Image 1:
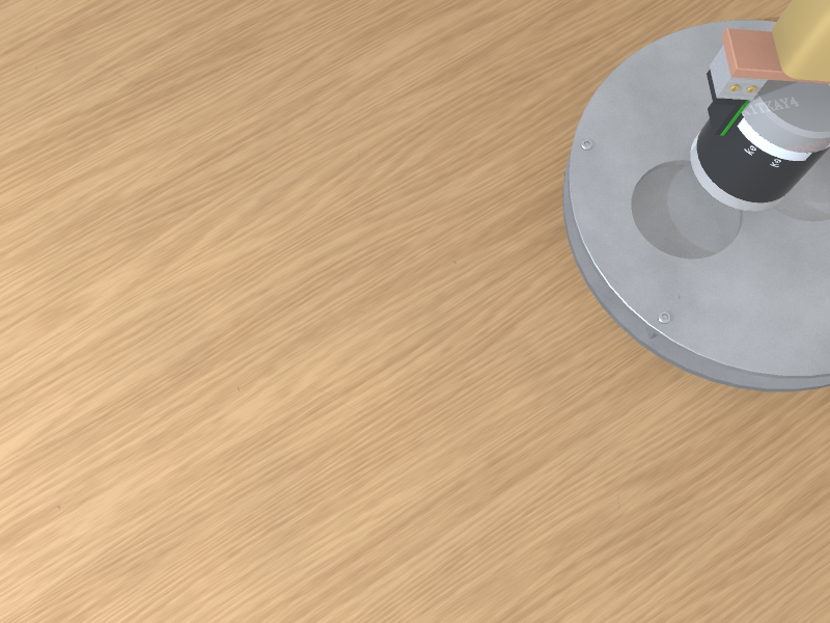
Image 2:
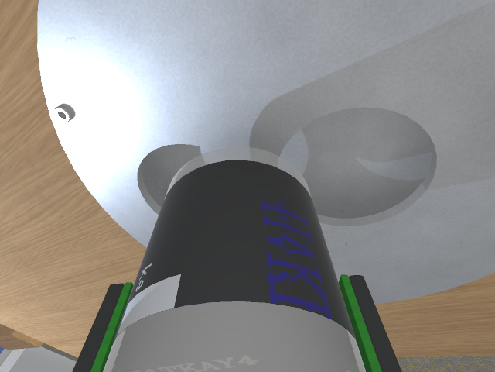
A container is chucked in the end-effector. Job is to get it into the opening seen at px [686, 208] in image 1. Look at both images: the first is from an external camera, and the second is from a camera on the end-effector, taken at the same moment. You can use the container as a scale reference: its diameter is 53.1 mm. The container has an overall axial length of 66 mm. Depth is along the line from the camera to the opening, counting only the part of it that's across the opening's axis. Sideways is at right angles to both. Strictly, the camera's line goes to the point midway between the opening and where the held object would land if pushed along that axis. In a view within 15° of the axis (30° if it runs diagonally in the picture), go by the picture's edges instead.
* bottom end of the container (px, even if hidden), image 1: [738, 168]
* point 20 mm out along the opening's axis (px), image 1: [696, 189]
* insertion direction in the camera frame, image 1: [0.01, 0.37, 0.93]
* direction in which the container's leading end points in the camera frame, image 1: [-0.17, 0.43, 0.89]
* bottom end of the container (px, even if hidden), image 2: [239, 205]
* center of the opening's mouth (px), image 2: [196, 196]
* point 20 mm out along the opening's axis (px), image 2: [182, 229]
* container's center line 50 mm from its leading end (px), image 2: [236, 350]
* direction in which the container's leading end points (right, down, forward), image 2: [-0.01, -0.61, 0.79]
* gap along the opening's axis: 16.1 mm
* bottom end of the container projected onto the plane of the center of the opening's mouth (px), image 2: [246, 178]
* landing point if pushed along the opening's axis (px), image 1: [729, 183]
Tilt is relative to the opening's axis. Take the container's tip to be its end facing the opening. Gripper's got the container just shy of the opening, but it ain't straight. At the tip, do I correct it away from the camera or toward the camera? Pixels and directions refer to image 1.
Away
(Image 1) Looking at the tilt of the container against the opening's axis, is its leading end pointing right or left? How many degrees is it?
left, 7°
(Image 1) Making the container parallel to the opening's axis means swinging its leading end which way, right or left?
right
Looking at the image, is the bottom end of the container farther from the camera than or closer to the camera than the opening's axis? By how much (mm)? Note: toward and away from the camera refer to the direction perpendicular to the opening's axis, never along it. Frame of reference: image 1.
farther, 24.4 mm
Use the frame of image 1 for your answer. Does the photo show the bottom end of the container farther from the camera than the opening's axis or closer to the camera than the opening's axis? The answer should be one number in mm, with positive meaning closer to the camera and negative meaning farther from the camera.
-24.4
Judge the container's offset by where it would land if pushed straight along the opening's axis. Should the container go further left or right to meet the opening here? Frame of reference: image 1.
left
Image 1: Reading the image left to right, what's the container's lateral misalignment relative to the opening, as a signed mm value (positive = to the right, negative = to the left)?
+12.9 mm
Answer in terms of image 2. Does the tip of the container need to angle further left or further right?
Further right
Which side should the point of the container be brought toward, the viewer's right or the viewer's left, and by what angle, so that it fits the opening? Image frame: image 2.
The viewer's right, 8°
